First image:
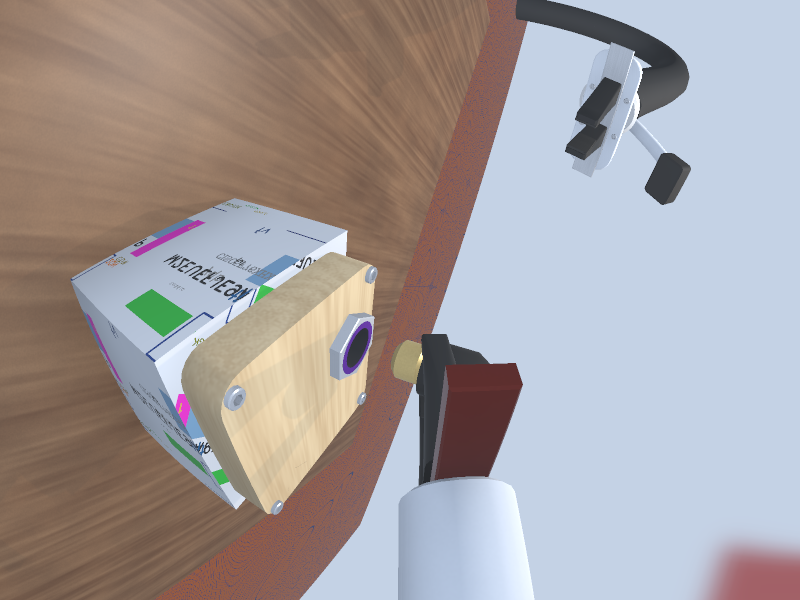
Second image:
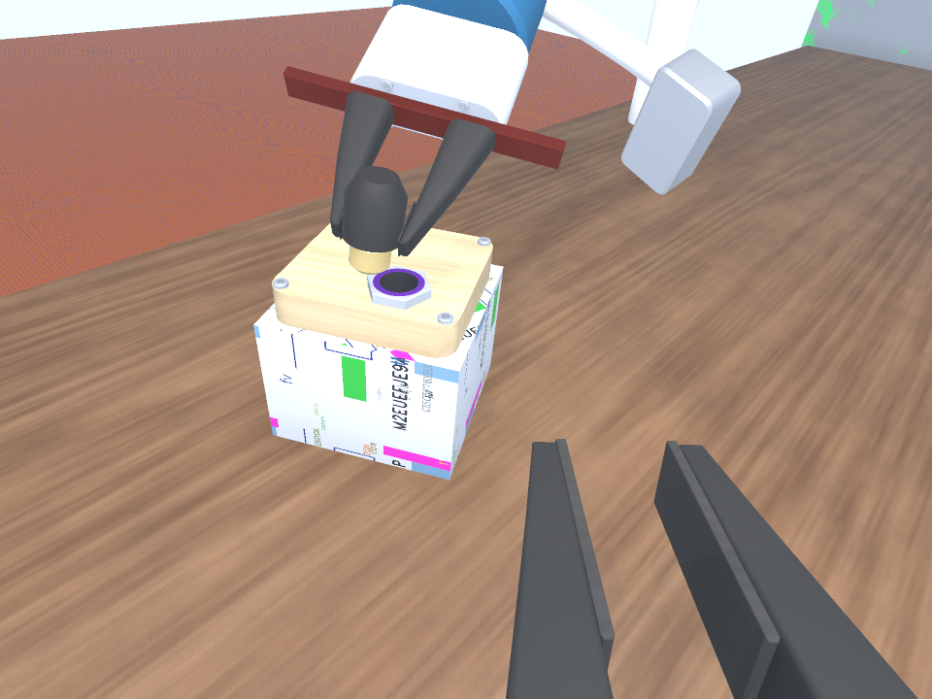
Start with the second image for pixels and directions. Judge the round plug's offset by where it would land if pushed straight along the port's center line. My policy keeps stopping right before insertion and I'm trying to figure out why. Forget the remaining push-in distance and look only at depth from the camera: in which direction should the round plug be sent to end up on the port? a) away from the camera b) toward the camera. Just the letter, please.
a
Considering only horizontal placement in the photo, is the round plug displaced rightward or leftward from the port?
It's displaced leftward.
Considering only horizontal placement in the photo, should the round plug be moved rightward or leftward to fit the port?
It should be moved rightward.
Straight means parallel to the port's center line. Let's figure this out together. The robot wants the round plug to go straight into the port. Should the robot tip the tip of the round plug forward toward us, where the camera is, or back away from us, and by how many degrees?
Forward toward us, 2 degrees.
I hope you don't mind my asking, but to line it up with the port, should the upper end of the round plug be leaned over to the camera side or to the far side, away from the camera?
Far side
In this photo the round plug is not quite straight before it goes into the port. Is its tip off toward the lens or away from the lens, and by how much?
Away from the lens, 2°
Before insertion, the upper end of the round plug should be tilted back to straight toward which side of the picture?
Left
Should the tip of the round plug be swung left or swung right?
It should be swung right.
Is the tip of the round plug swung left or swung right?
It's swung left.
